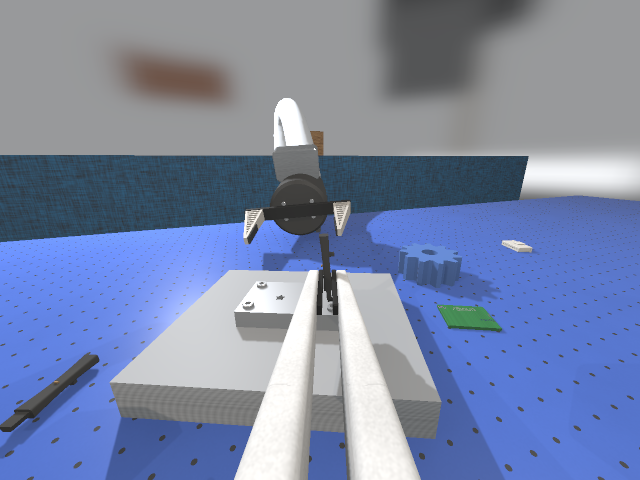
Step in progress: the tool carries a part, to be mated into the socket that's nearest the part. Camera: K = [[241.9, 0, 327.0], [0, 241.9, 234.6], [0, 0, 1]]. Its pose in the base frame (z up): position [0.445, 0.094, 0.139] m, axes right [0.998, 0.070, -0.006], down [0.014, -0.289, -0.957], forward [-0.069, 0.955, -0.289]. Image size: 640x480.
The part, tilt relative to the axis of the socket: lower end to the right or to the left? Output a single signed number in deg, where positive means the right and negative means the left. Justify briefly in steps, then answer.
Lower end at (329, 298)
30 mm back along its center line: (324, 245)
If it were straight, that would be at (328, 246)
The difference has a component of 4.3 px to the left
At about 1.92 px/mm, that's 4.3 / 1.92 = 2.2 mm
Its upper end leans asin(2.2 / 30) = 4° that way, so its lower end points to the right
Answer: +4
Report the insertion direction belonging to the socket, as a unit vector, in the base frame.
[0.00, 0.00, -1.00]
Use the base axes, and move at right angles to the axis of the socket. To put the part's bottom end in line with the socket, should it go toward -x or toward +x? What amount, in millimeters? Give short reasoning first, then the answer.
Move to the right ≈ 0.9 mm, along [1.00, 0.06, 0.00]
Move away from the viewer ≈ 3.8 mm, along [-0.06, 1.00, 0.00]
x: 0.9 × 1.0 + 3.8 × -0.06 = 0.7 mm
Answer: 0.7 mm +x
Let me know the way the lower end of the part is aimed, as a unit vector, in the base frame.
[0.08, -0.09, -0.99]
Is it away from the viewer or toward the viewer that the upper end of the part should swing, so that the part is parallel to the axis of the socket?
Toward
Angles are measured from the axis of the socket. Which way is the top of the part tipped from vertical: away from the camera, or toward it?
away
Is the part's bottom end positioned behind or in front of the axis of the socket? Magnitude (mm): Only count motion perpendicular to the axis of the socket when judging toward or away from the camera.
3.8 mm in front
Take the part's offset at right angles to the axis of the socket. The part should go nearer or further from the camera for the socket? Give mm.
Further, 3.8 mm.
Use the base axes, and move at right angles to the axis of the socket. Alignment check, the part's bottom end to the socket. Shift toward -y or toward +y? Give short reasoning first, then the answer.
Move to the right ≈ 0.9 mm, along [1.00, 0.06, 0.00]
Move away from the viewer ≈ 3.8 mm, along [-0.06, 1.00, 0.00]
y: 0.9 × 0.06 + 3.8 × 1.0 = 3.9 mm
Answer: +y
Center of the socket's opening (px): (330, 299)
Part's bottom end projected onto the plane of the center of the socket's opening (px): (329, 302)
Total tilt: 7°
